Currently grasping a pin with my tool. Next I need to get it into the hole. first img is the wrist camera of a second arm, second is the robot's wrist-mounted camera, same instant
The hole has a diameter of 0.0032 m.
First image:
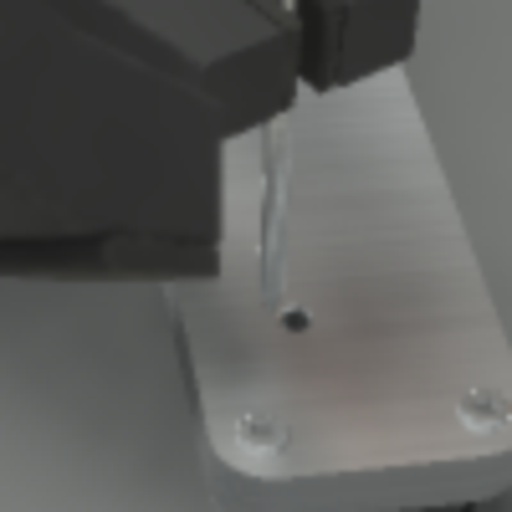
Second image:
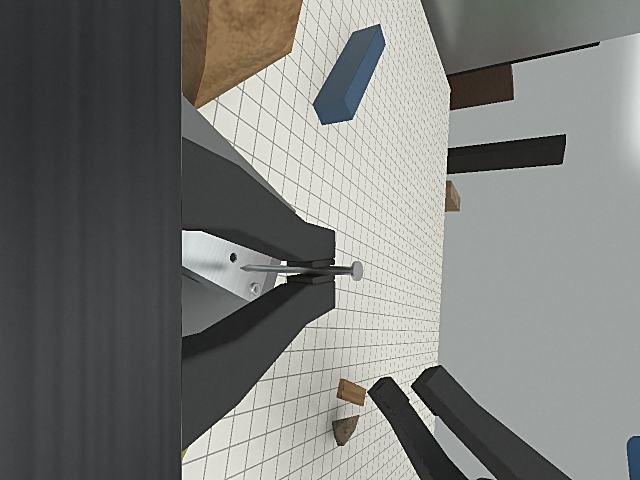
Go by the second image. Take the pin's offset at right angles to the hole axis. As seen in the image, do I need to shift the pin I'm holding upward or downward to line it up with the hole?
upward

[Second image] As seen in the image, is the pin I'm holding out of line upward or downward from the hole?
downward

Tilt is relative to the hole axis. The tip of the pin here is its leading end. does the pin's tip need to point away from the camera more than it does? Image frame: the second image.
no
